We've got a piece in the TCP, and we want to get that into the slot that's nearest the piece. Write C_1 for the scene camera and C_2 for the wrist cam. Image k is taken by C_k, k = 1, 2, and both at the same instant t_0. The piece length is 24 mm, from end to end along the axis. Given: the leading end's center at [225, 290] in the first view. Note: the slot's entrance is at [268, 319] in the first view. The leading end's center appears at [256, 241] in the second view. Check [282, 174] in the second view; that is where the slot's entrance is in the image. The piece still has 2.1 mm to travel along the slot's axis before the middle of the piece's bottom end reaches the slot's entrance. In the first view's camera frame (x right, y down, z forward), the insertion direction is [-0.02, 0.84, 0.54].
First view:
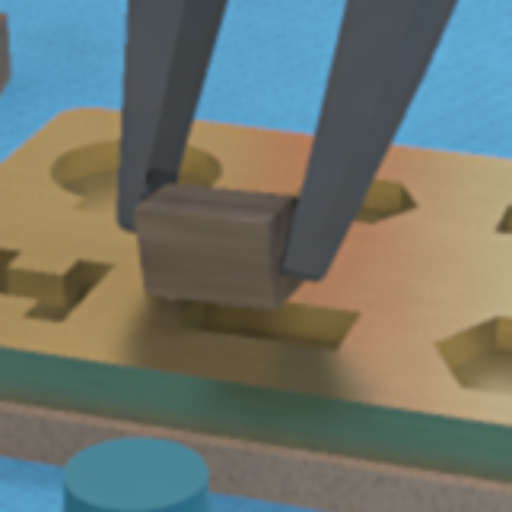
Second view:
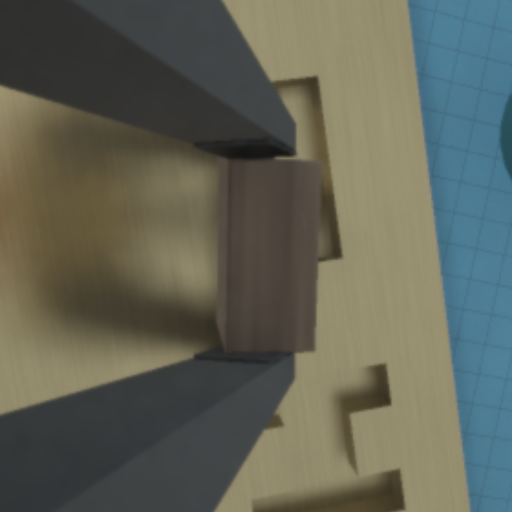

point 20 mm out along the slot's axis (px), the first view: [268, 245]
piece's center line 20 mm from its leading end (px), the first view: [216, 216]
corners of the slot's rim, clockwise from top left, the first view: [202, 289], [361, 312], [337, 351], [172, 326]
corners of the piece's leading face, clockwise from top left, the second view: [221, 159], [294, 161], [289, 318], [219, 319]
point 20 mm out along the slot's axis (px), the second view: [298, 168]
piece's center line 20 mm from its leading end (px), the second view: [270, 256]
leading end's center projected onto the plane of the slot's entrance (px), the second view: [255, 241]
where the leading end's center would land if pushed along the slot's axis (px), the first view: [225, 297]
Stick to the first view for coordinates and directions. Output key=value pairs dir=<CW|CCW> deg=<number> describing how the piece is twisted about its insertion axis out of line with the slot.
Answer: dir=CW deg=9
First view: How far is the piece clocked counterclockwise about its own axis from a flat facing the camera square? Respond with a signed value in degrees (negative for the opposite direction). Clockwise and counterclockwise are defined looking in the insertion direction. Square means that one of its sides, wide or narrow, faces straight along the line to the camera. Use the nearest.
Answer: -30
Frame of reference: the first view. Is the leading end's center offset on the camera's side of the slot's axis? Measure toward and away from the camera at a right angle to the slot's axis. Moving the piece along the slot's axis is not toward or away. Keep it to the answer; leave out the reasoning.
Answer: no
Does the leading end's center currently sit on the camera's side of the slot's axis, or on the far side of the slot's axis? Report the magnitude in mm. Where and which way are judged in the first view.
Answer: far side, 12.3 mm
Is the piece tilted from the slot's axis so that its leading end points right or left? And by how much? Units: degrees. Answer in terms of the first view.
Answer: right, 6 degrees
